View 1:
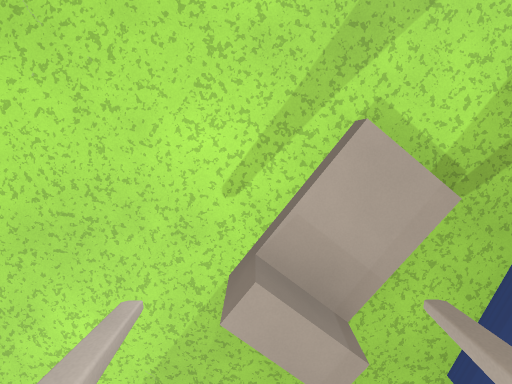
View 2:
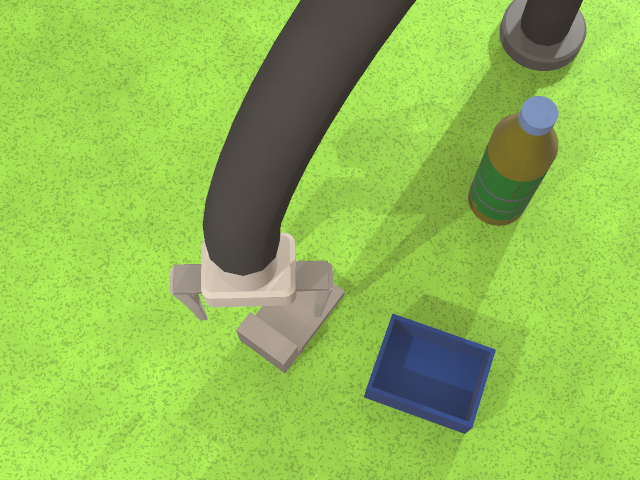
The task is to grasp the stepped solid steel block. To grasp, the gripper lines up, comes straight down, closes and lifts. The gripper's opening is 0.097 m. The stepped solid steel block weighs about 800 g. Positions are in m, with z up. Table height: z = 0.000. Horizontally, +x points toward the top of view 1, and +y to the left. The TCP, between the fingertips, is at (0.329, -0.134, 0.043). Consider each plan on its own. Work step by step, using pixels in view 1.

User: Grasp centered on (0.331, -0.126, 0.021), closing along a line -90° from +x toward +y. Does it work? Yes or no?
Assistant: Open fingertips: (143, 272) and (374, 271)
Their height above the table: 0.021 m
Way in: clear.
The fingers overlap it by 0.018 m from their tips.
They meet a corner or a slope.
That's too steep for friction to hold.
Answer: No

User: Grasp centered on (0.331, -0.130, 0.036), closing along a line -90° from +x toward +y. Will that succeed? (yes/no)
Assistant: Open fingertips: (139, 289) and (401, 288)
Their height above the table: 0.036 m
Way in: clear.
The fingers overlap it by 0.003 m from their tips.
They meet a corner or a slope.
That's too steep for friction to hold.
Answer: no

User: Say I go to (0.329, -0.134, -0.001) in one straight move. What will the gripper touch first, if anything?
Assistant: Path of the gripper's tip: (283, 304) to (274, 254)
Height above the table: 0.043 m to -0.001 m
After 0.031 m, a finger hits the stepped solid steel block at (396, 264).
Answer: The stepped solid steel block
